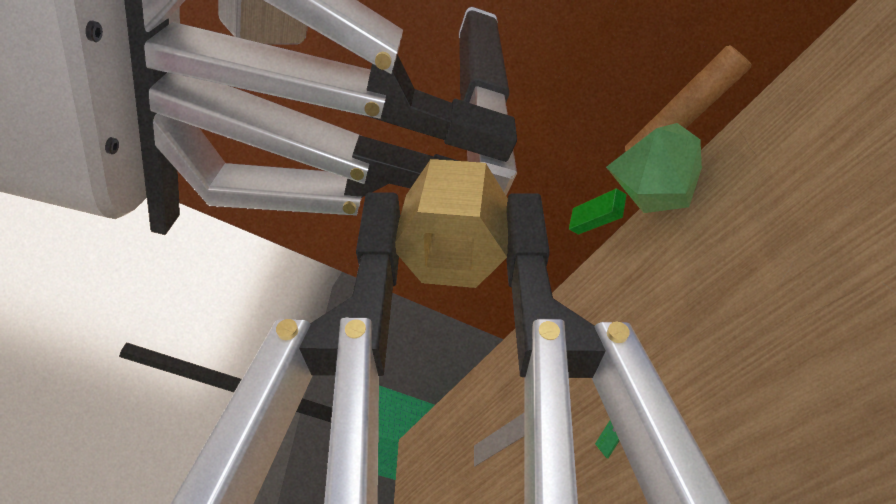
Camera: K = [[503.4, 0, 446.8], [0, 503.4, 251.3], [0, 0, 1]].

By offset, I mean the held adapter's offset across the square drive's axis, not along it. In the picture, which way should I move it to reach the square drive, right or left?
right

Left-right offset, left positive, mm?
11 mm

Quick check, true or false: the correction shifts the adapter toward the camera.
False

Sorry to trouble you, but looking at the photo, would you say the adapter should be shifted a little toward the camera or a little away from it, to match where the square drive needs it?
away

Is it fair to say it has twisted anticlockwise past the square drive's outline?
Yes

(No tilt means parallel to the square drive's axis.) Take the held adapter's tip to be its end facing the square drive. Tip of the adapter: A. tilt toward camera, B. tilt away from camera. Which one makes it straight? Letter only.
B

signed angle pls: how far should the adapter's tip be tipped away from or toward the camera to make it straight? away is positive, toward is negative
+2°

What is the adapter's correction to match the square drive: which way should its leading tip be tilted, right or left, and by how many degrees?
Left, 6 degrees

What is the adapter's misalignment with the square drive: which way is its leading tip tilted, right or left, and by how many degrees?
Right, 6 degrees

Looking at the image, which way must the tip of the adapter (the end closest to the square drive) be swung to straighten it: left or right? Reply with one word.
left
